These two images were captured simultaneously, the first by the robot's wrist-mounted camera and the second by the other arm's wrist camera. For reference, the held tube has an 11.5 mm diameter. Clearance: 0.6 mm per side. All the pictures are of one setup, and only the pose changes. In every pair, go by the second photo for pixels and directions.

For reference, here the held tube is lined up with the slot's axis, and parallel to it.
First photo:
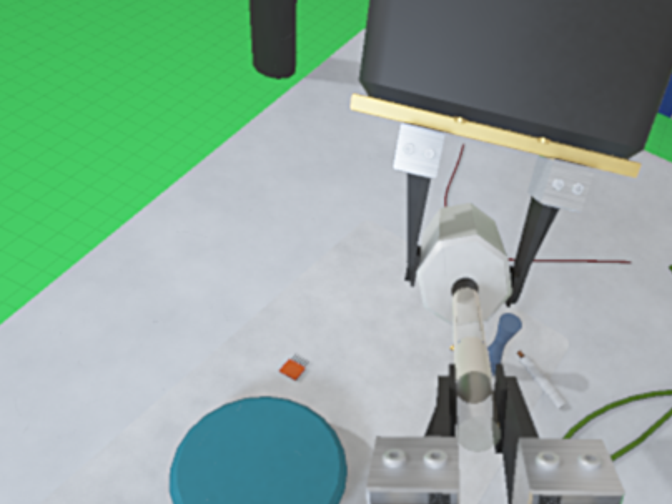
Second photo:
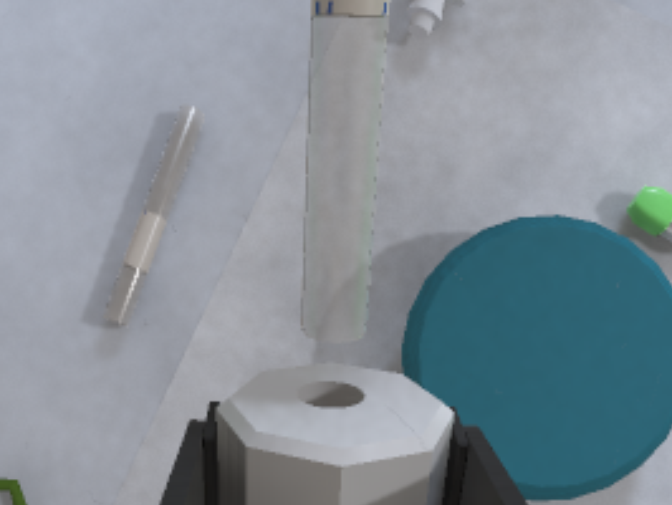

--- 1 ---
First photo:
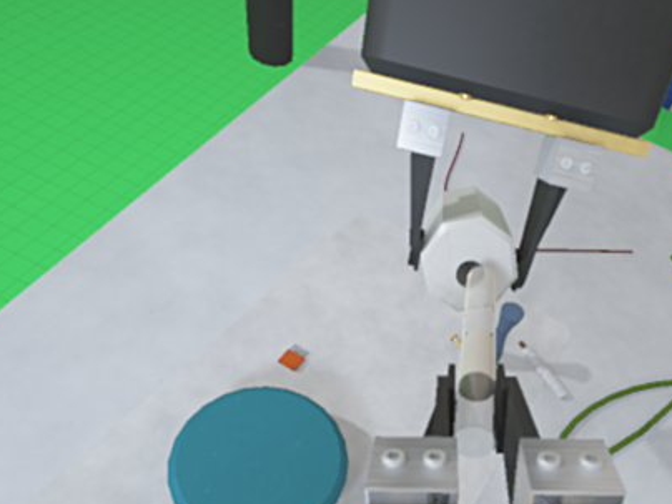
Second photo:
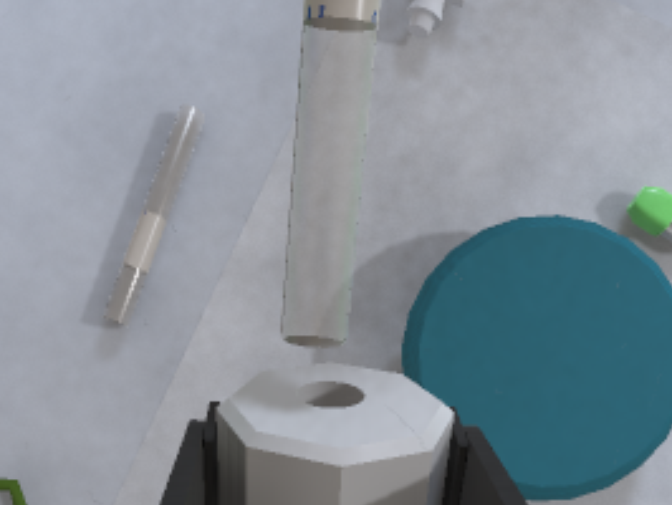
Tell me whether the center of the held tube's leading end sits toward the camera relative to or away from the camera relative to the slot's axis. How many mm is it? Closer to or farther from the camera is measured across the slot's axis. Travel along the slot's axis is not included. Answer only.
toward, 3.2 mm

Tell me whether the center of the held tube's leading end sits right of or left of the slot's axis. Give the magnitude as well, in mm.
left, 3.5 mm

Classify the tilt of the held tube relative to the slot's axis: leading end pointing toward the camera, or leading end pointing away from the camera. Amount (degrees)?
toward, 8°
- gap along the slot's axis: 11.2 mm

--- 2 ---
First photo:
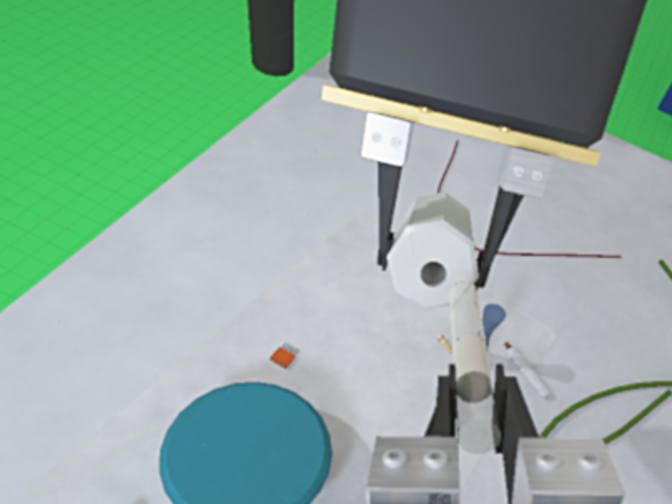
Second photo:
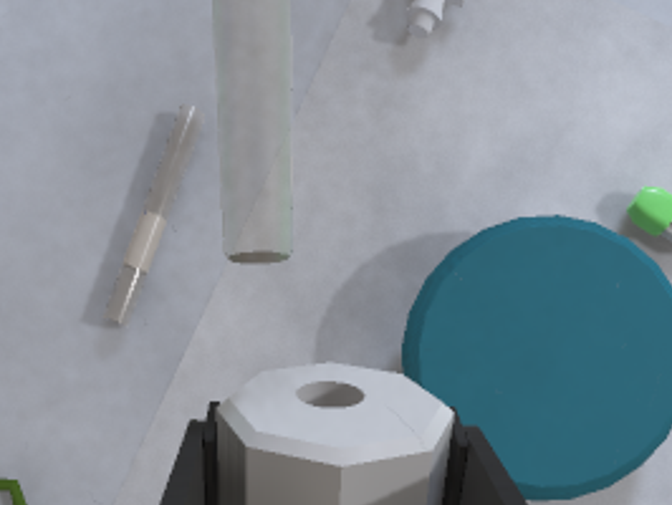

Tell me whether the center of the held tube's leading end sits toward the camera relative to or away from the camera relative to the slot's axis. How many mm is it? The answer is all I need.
toward, 3.3 mm

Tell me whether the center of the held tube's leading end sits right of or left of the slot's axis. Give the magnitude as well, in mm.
left, 13.2 mm

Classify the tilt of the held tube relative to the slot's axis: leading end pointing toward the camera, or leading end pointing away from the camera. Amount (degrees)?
toward, 2°
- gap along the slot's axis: 25.6 mm

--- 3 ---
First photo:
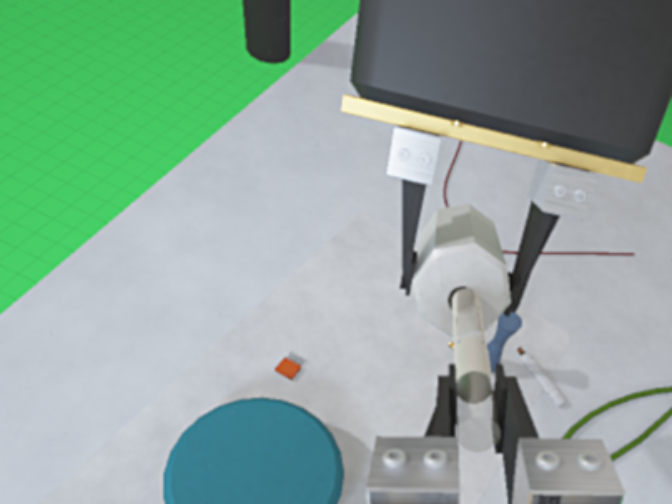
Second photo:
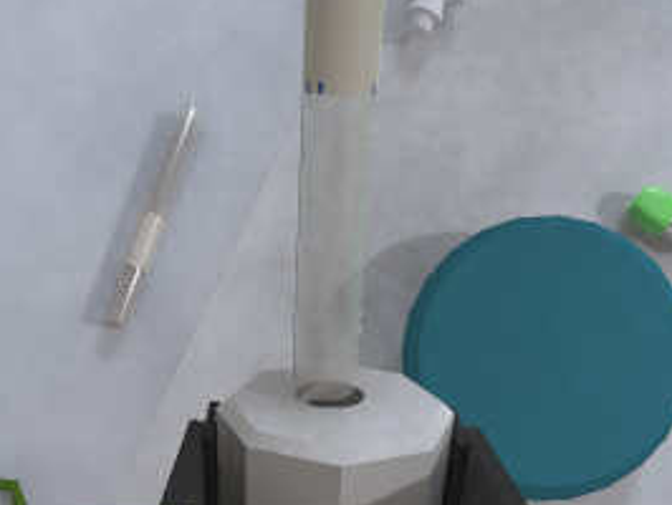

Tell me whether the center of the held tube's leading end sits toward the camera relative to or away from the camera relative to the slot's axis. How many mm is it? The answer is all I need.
toward, 1.0 mm

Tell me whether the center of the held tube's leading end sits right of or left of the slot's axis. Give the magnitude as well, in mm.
left, 1.3 mm

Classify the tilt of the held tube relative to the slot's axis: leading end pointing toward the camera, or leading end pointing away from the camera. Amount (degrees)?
away, 2°
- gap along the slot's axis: 1.5 mm

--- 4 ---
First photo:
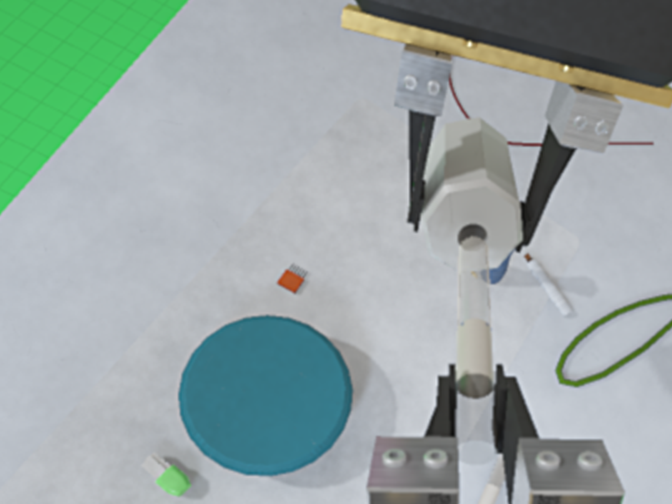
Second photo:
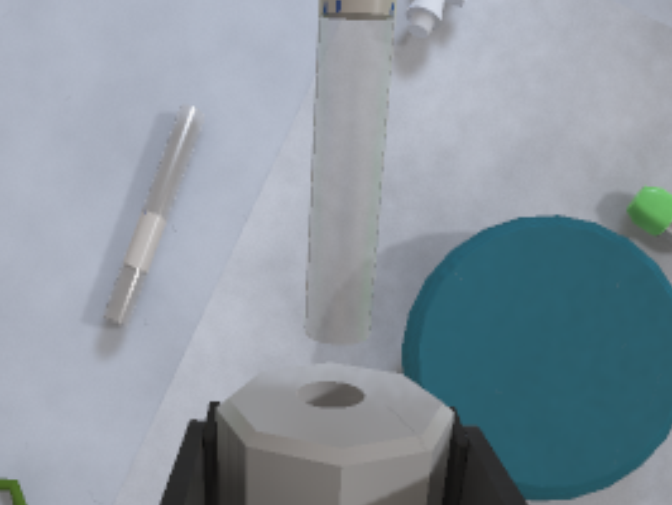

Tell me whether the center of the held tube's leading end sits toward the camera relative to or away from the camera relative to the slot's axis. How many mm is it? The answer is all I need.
toward, 1.6 mm

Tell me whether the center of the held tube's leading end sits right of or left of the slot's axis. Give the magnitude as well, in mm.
right, 0.6 mm

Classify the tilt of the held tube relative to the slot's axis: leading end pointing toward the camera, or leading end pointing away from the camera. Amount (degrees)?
toward, 3°
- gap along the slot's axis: 11.8 mm

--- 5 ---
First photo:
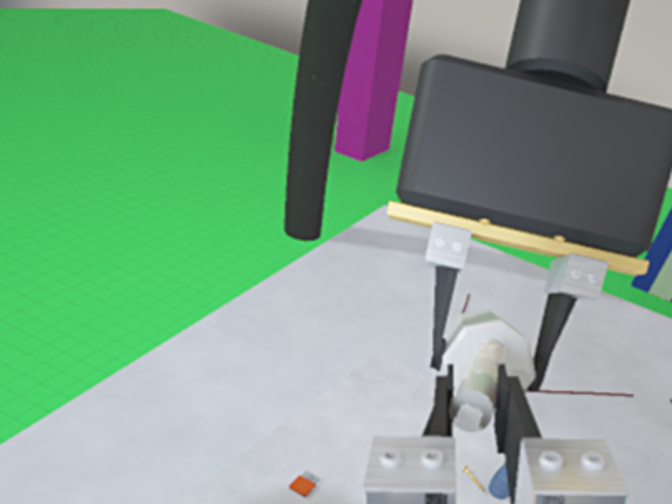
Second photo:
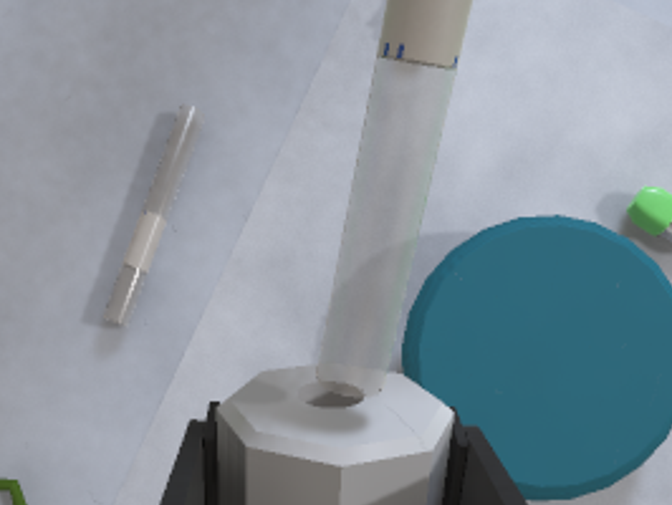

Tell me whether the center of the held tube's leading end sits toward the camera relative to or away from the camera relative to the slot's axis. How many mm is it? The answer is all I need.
toward, 11.0 mm

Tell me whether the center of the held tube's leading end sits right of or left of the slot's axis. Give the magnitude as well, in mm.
right, 3.2 mm

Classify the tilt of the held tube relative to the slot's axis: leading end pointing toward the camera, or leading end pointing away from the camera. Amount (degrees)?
toward, 3°
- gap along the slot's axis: 6.3 mm
